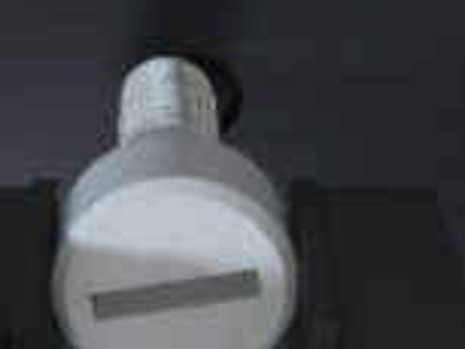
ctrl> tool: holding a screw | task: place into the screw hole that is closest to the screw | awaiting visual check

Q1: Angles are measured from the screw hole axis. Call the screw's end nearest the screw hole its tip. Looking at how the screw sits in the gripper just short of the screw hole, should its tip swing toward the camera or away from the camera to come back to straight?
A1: Its tip should swing 5° toward the camera.

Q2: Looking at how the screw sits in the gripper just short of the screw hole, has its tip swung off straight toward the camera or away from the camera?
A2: Its tip has swung 5° away from the camera.

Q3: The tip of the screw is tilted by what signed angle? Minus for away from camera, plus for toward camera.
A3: -5°

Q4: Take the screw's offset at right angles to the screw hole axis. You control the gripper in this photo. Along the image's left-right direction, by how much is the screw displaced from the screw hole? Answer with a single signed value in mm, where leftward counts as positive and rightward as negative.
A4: +2.2 mm

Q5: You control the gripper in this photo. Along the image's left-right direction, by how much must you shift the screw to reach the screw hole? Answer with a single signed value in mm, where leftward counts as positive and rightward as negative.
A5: -2.2 mm

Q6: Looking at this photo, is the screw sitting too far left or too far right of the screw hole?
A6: It's sitting too far left.
